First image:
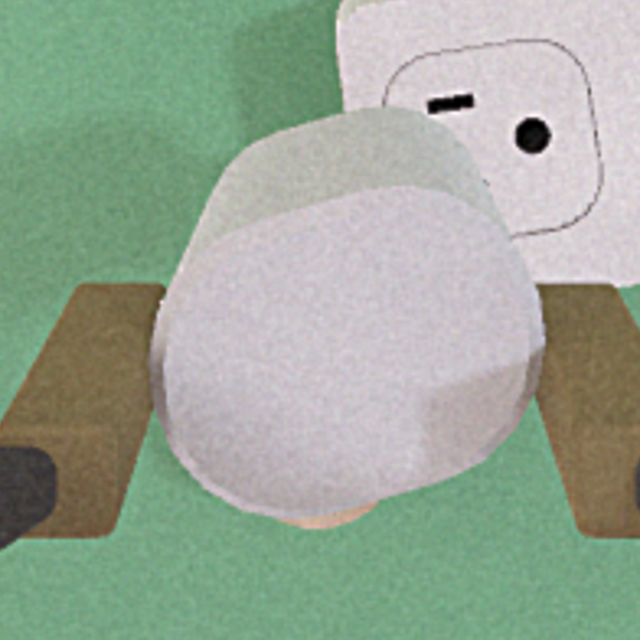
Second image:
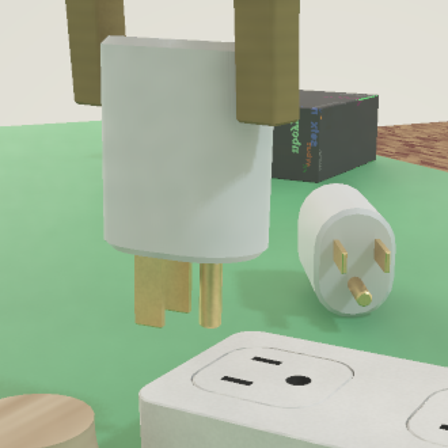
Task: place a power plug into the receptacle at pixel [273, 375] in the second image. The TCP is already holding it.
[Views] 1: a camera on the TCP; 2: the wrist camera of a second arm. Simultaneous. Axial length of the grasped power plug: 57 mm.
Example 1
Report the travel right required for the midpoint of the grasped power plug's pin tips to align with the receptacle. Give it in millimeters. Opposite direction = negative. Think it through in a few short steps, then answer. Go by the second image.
Tip at (185, 321), receptacle at (273, 375)
Gap along the axis ≈ 8.2 mm
Pushed straight in, it lands at (186, 357)
Its miss has a component of 86.9 px left
Scale that way ≈ 4.68 px/mm
Offset = 86.9 / 4.68 = 18.6 mm
Final answer: 18.6
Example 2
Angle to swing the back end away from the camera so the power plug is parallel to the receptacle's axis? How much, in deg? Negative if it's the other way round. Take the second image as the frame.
-3
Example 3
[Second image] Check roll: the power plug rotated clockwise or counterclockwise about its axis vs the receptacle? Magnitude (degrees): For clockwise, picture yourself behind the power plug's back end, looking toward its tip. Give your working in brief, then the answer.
Across its tip, its midline runs from (151, 316) to (219, 327)
Matched to the receptacle, that would run from (153, 315) to (217, 328)
So it's rolled about 7° counterclockwise
Final answer: counterclockwise, 7°
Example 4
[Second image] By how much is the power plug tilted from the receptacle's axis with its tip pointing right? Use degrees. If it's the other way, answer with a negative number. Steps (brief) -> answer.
Tip at (185, 321)
50 mm back along its center line: (188, 79)
If it were straight, that would be at (177, 79)
The difference has a component of 10.2 px right
At about 5.13 px/mm, that's 10.2 / 5.13 = 2.0 mm
Its back end leans asin(2.0 / 50) = 2° that way, so its tip points left
Final answer: -2
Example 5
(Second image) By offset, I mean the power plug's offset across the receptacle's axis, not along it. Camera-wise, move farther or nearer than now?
Nearer
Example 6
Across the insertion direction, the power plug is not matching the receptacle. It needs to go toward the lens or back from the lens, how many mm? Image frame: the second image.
Toward the lens, 10.8 mm.
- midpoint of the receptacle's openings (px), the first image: (492, 142)
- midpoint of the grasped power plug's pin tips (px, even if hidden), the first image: (346, 185)
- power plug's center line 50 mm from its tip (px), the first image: (346, 324)
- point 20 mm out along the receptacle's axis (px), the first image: (513, 186)
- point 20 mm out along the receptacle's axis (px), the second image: (274, 283)
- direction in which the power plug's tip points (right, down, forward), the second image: [-0.05, 0.94, 0.33]
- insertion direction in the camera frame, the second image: [-0.01, 0.93, 0.38]
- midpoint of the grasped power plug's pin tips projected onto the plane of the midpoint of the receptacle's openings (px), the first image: (346, 167)
